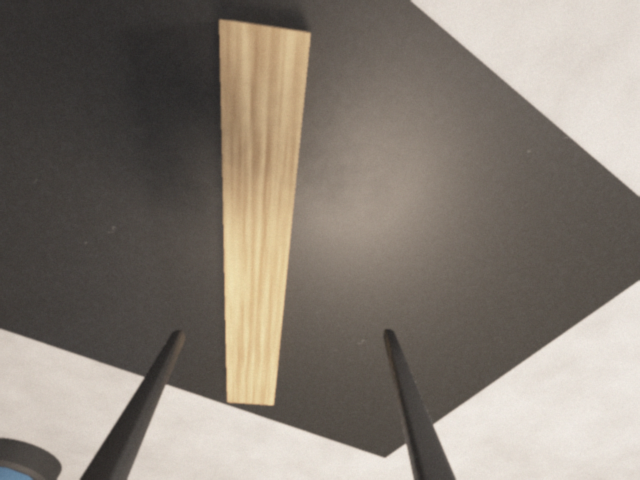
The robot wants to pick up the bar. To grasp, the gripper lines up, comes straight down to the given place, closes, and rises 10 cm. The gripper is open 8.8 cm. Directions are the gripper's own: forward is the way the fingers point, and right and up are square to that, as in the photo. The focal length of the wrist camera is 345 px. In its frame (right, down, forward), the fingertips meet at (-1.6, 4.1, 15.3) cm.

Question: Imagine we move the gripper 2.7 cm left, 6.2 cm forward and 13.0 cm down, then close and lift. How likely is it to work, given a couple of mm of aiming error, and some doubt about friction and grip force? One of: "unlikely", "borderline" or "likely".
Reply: likely

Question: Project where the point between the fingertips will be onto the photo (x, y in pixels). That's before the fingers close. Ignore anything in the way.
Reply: (264, 389)

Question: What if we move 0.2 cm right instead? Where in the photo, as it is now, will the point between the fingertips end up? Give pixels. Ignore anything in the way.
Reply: (287, 333)

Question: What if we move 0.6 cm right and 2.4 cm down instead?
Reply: (300, 368)

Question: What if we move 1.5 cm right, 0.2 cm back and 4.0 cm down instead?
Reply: (318, 393)

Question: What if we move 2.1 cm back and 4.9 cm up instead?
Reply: (271, 275)

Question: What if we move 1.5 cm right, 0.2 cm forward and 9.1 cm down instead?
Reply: (317, 439)
